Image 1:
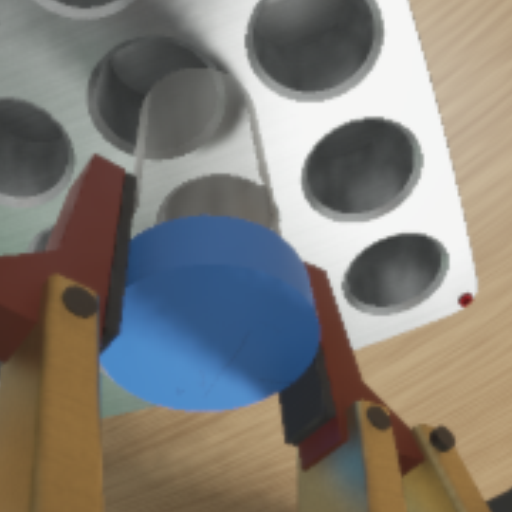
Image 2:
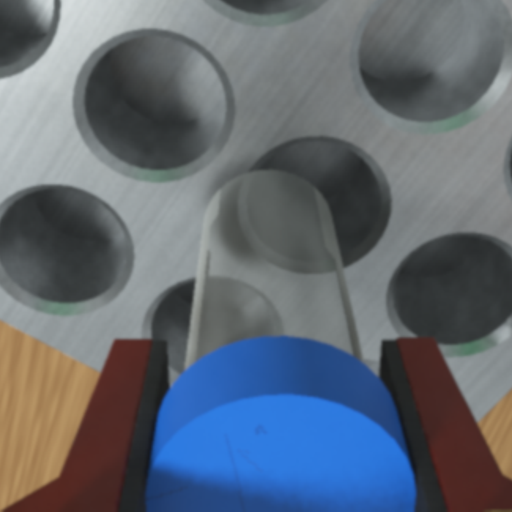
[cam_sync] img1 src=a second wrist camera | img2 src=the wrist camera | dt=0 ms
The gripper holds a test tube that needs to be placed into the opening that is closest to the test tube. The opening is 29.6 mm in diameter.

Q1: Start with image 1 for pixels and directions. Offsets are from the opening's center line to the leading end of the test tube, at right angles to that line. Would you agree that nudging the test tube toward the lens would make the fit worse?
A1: No
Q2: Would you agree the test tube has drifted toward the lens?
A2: No
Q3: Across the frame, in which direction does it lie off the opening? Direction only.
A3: right
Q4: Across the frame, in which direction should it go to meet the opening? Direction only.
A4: left
